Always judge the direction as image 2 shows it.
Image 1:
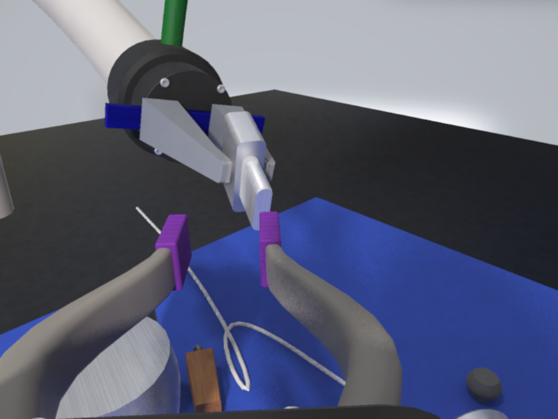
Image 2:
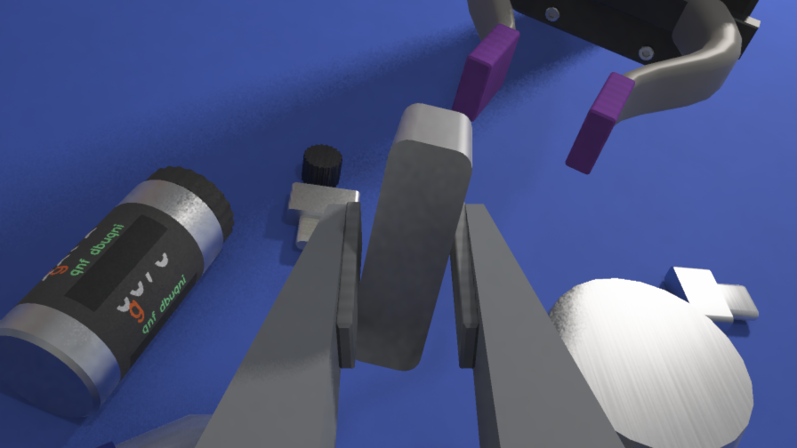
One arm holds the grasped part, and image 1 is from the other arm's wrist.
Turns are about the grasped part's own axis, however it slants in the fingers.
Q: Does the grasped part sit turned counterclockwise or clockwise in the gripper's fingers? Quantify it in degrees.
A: 12° clockwise
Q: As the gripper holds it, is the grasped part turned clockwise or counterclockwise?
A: clockwise
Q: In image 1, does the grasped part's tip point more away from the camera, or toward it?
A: toward
